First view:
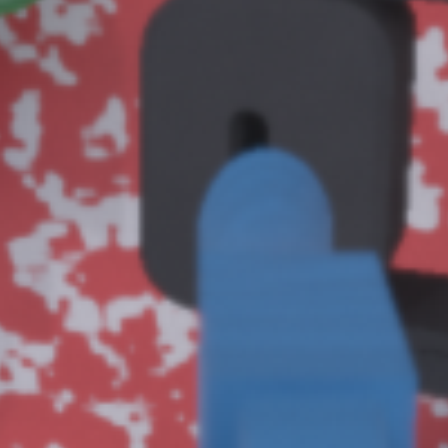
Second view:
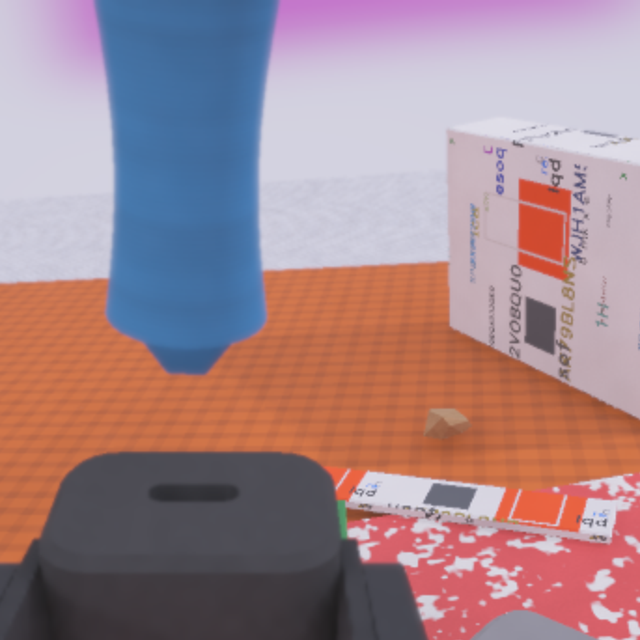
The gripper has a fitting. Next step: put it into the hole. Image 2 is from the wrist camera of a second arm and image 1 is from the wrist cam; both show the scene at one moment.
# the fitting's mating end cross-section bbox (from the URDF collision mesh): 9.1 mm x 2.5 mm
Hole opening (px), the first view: (247, 163)
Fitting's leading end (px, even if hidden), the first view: (262, 217)
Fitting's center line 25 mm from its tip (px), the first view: (275, 298)
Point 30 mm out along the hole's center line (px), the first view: (170, 262)
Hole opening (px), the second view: (193, 492)
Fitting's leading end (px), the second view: (186, 370)
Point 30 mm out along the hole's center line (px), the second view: (181, 226)
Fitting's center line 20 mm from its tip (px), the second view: (186, 182)
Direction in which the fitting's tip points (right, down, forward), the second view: [-0.06, 0.74, 0.67]
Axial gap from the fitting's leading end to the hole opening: 17.0 mm
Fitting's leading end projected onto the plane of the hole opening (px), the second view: (193, 516)
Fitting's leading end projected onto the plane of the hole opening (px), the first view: (299, 164)

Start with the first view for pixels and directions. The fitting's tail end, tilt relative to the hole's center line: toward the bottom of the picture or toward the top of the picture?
Up

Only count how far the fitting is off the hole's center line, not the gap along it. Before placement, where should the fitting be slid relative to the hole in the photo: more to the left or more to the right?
It should be slid more to the left.

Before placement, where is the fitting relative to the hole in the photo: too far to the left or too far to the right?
It's too far to the right.

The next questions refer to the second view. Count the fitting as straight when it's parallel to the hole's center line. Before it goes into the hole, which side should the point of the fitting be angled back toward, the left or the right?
It should be angled back toward the right.

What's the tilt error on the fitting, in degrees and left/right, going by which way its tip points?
2° left
